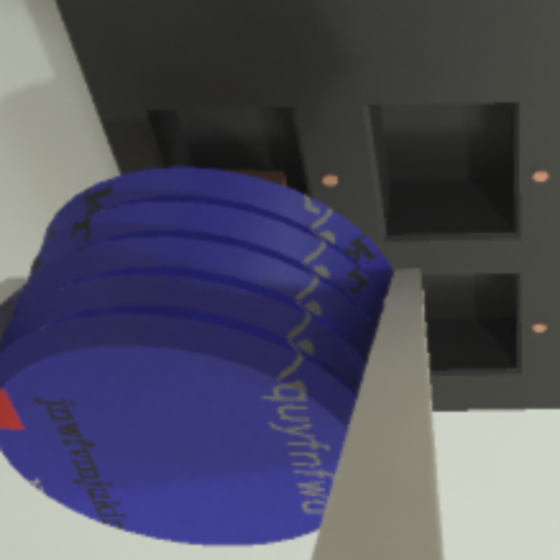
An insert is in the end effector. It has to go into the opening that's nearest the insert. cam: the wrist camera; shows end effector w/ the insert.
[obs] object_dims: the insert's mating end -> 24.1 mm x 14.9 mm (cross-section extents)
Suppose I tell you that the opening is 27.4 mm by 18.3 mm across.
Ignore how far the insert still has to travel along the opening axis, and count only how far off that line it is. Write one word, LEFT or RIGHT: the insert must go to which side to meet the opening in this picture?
LEFT
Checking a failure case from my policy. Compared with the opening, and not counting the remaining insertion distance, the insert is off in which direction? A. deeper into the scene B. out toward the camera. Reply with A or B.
A
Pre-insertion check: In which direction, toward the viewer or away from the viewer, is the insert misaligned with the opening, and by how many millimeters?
Away from the viewer, 1.4 mm
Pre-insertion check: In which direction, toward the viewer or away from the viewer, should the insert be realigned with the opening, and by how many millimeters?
Toward the viewer, 1.4 mm
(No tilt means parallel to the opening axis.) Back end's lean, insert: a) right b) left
b
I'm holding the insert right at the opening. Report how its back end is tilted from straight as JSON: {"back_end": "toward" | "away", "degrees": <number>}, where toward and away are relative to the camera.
{"back_end": "toward", "degrees": 2.0}
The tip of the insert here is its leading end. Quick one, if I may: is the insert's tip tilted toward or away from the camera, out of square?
Away
